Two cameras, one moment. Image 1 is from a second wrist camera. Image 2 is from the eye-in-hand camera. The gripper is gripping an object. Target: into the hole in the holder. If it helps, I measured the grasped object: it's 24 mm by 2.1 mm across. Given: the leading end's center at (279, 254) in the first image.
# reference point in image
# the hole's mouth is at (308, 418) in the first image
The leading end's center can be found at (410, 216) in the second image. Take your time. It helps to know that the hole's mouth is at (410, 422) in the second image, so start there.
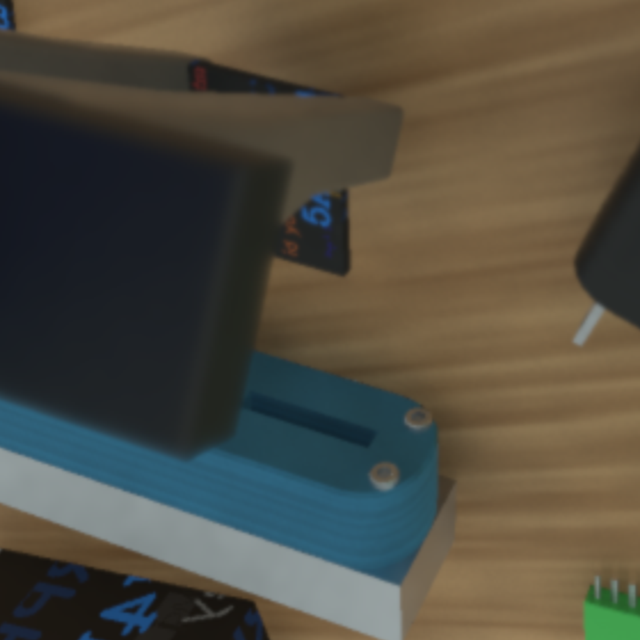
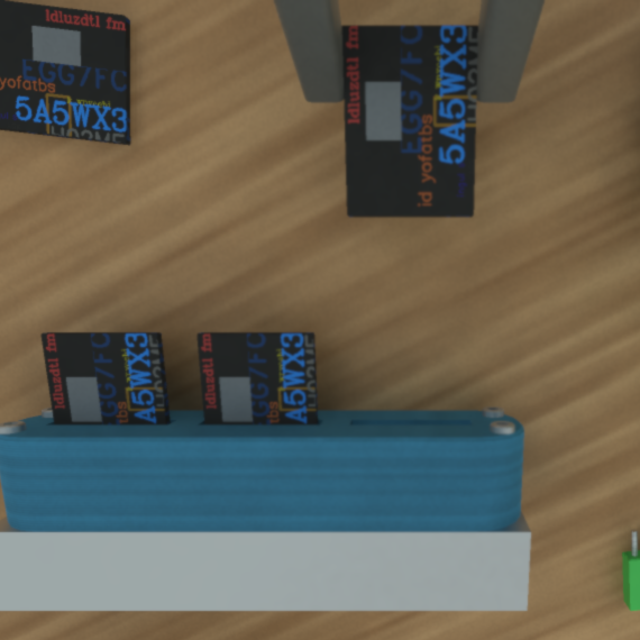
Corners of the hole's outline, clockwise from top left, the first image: (250, 390), (378, 431), (367, 448), (238, 406)
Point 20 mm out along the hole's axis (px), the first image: (302, 337)
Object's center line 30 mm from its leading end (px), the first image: (265, 91)
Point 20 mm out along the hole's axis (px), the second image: (410, 329)
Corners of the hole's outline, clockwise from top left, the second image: (351, 419), (470, 419), (472, 424), (349, 424)
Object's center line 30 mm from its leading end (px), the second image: (410, 40)
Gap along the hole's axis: 41.8 mm
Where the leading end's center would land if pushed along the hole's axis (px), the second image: (410, 428)
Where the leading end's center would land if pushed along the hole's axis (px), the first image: (293, 438)
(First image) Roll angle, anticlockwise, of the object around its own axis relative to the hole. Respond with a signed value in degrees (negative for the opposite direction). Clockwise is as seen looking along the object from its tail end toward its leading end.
0
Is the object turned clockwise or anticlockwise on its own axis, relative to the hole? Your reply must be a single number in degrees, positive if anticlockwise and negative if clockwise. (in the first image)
0
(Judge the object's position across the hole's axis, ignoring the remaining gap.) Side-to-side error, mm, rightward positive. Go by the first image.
-2.7 mm
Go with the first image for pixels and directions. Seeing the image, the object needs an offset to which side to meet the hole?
The right
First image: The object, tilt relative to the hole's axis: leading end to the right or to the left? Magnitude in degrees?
0°
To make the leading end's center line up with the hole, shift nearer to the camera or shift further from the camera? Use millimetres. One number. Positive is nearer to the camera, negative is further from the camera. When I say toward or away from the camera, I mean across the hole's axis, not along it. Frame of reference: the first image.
-4.2
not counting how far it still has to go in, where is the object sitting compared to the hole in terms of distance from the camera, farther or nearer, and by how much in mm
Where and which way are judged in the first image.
nearer, 4.2 mm
